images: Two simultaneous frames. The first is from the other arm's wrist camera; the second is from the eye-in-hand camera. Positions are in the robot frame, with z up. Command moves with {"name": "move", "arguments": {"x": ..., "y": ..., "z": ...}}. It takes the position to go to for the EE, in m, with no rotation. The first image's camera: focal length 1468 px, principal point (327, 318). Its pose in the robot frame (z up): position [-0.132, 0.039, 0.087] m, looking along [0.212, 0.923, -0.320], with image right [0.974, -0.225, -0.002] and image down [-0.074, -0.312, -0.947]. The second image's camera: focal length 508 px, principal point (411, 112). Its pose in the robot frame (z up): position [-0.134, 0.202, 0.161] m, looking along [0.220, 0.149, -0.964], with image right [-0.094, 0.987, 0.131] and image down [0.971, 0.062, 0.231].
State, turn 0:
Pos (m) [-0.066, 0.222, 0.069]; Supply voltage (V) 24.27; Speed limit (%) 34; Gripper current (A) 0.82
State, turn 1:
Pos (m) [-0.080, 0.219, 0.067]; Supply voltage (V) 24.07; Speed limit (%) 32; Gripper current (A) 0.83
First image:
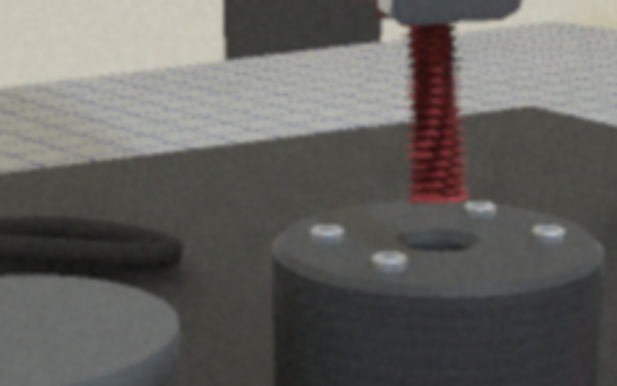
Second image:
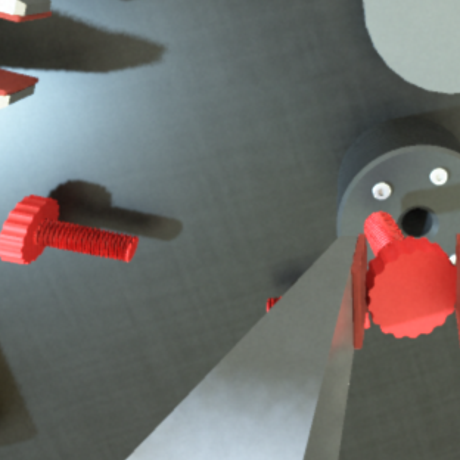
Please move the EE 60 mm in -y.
{"name": "move", "arguments": {"x": -0.080, "y": 0.159, "z": 0.067}}
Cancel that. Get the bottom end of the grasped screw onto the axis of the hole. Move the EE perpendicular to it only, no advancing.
{"name": "move", "arguments": {"x": -0.076, "y": 0.231, "z": 0.067}}
